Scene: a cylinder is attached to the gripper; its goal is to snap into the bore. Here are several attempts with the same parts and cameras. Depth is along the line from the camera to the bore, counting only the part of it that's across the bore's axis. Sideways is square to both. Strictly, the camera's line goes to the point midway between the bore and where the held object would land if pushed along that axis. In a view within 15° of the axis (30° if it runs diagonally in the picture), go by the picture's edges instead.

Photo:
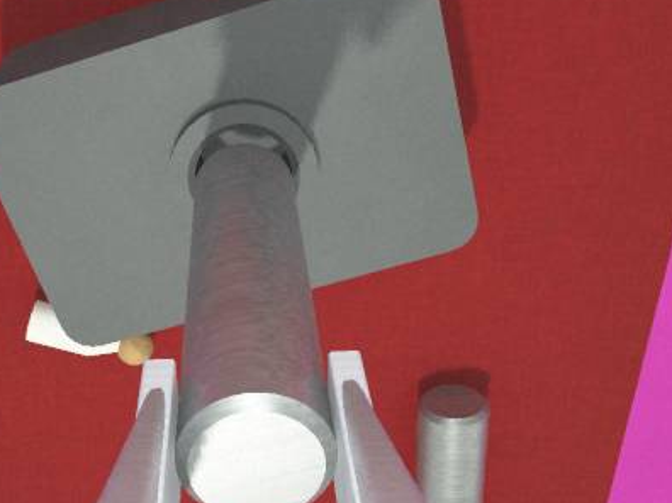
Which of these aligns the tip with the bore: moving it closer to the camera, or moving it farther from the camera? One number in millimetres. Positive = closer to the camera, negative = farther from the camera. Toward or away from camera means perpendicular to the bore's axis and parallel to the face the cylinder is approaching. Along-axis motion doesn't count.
0
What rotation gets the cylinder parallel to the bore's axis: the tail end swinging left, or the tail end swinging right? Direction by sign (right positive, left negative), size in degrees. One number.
0.0
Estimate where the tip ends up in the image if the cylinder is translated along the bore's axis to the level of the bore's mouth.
[243, 178]

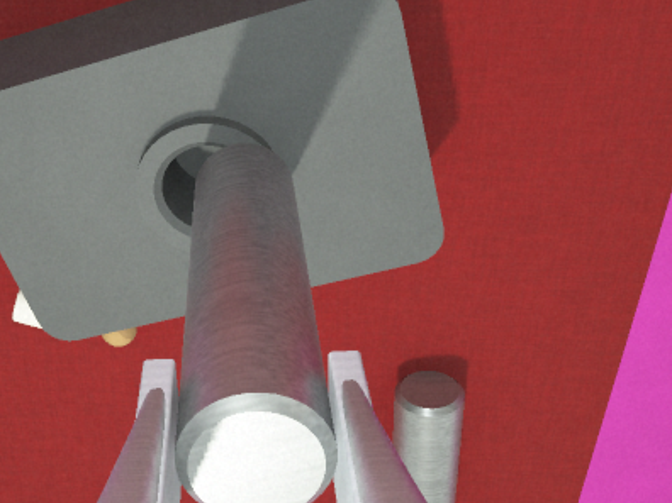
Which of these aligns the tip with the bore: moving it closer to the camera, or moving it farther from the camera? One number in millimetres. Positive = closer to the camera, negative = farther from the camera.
-6
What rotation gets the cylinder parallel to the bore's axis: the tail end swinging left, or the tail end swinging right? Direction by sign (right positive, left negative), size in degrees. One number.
-2.4
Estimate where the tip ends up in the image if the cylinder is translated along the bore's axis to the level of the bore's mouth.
[245, 175]

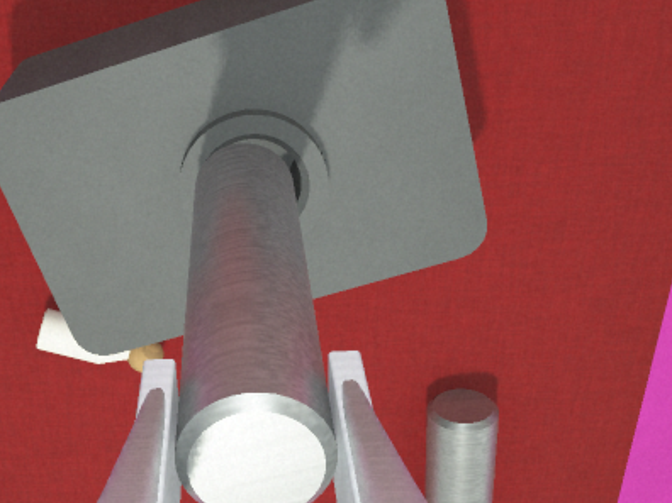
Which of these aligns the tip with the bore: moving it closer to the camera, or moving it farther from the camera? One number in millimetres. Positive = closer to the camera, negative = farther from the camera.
-3
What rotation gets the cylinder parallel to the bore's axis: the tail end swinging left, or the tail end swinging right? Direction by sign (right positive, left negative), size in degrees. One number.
0.0
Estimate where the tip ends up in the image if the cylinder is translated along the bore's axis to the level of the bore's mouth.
[243, 178]

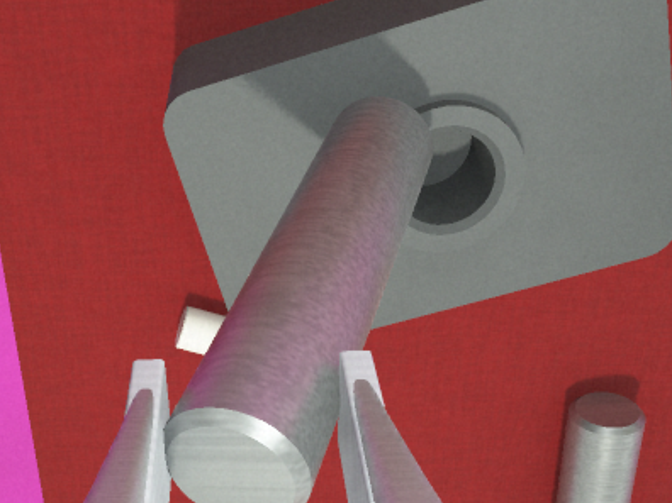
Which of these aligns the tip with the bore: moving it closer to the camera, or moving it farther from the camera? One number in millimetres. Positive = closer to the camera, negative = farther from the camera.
-19
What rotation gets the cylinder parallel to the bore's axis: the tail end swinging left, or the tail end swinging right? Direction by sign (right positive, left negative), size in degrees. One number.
21.4
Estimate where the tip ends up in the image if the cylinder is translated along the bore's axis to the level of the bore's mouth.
[380, 136]

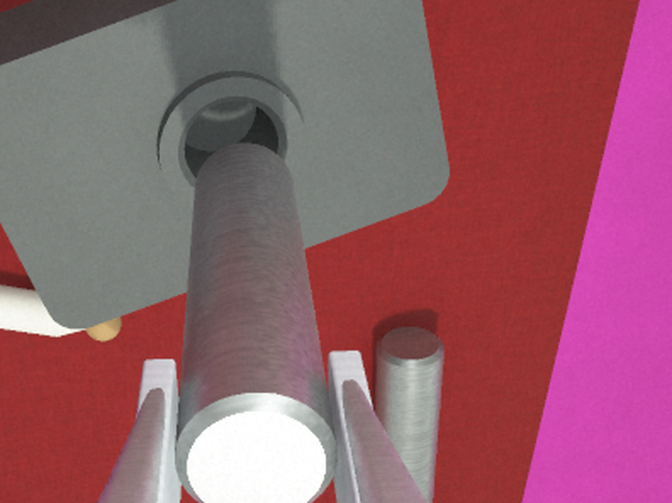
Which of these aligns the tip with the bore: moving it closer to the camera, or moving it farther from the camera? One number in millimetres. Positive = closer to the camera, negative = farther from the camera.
4
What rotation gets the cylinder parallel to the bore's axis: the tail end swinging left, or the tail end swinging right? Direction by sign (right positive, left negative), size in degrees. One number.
8.5
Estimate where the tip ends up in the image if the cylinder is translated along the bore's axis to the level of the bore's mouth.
[234, 167]

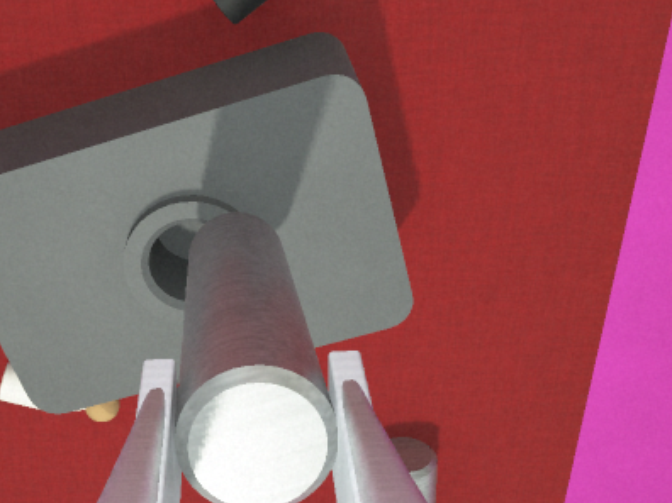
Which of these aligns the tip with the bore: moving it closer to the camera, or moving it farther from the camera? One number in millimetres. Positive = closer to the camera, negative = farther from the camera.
-10
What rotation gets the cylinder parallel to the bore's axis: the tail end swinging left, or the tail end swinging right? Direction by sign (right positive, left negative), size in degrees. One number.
-0.7
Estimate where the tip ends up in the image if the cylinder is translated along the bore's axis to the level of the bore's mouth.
[235, 235]

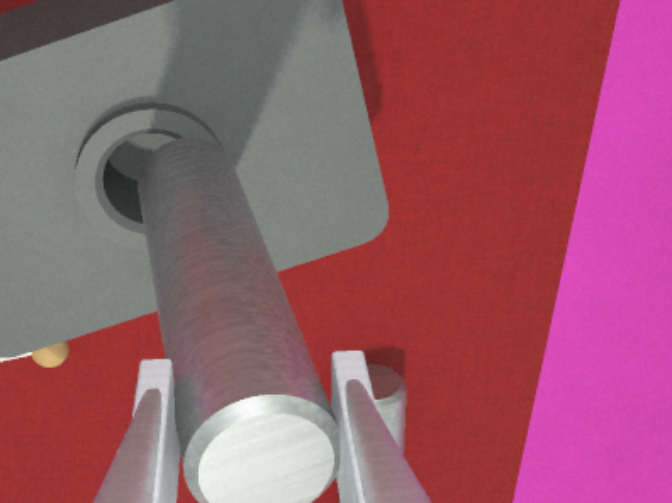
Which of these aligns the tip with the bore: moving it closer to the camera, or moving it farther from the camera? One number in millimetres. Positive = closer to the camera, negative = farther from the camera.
0
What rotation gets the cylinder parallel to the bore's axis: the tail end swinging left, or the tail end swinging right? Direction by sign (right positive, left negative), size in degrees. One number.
-1.9
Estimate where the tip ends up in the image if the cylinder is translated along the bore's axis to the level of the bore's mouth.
[186, 177]

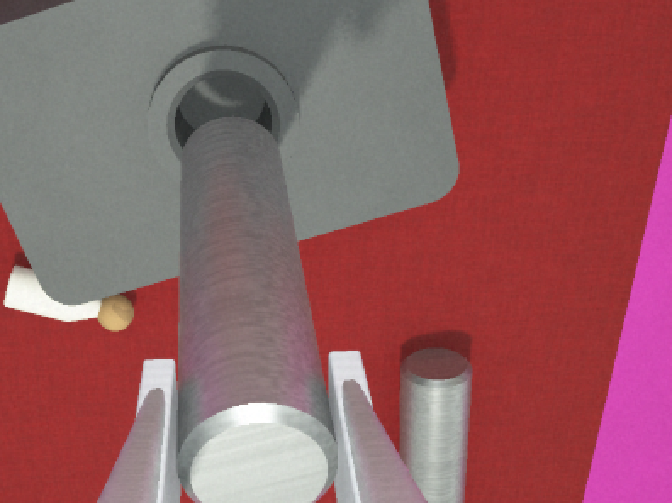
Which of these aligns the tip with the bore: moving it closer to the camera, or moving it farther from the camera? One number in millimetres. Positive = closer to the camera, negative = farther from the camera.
5
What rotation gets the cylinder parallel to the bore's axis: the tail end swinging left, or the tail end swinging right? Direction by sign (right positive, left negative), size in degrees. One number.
-0.1
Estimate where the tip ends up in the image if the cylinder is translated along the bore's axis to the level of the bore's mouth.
[229, 145]
